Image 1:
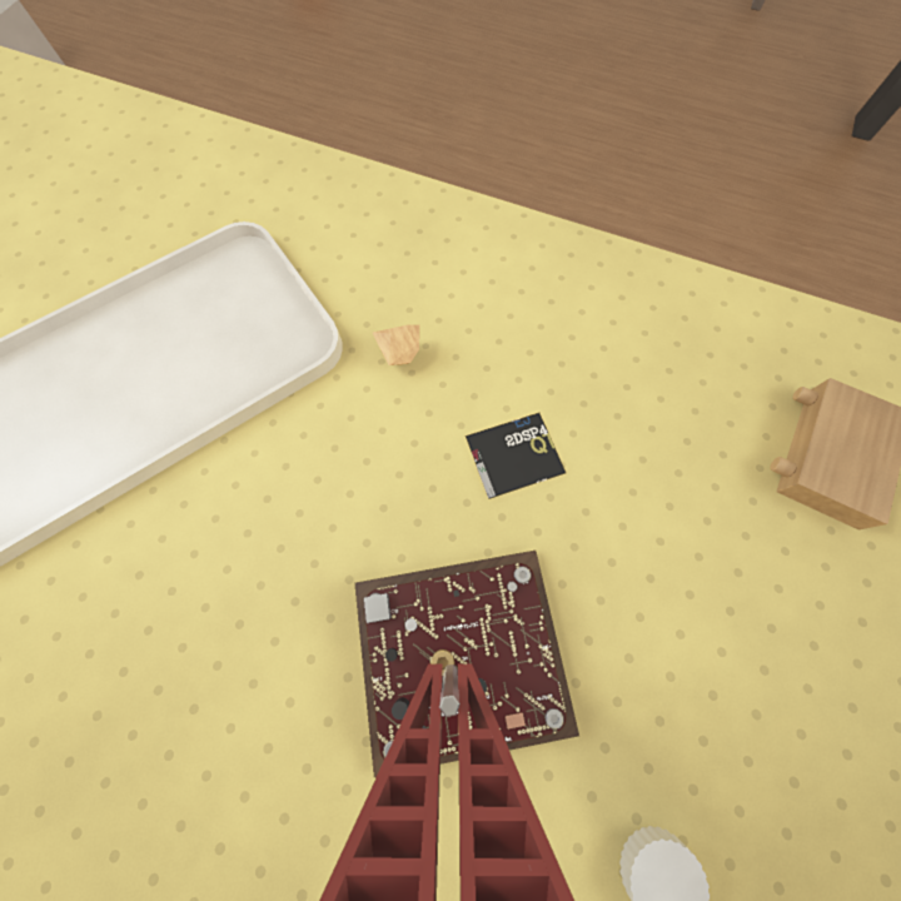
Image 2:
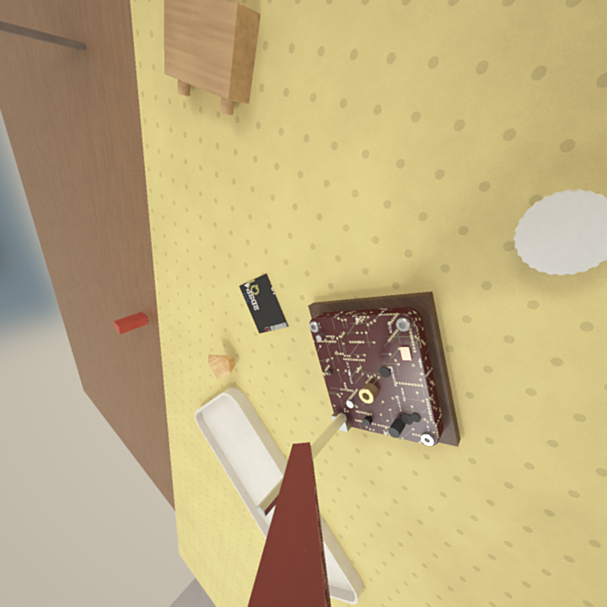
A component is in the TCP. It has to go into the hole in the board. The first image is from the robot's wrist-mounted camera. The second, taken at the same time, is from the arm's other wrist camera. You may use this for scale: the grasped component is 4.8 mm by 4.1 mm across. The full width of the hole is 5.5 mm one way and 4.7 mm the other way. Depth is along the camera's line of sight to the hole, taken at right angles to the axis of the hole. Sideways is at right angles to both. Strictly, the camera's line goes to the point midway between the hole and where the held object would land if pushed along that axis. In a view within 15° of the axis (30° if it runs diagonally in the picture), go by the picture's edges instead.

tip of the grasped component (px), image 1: (450, 670)
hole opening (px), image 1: (442, 663)
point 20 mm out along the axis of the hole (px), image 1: (441, 669)
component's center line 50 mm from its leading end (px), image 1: (449, 698)
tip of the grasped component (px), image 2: (343, 416)
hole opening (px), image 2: (365, 396)
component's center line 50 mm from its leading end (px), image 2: (276, 493)
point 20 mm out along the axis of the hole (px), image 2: (347, 417)
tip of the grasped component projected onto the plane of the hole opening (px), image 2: (365, 391)
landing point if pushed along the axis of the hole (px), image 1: (451, 663)
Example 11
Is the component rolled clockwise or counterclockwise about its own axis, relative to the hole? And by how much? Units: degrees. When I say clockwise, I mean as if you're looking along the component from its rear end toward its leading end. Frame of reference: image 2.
clockwise, 1.2°
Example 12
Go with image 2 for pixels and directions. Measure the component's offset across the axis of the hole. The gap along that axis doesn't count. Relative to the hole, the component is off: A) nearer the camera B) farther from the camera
A
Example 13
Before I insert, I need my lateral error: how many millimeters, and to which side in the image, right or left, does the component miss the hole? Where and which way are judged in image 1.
3.5 mm, right
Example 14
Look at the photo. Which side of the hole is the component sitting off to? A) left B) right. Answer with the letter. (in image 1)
B
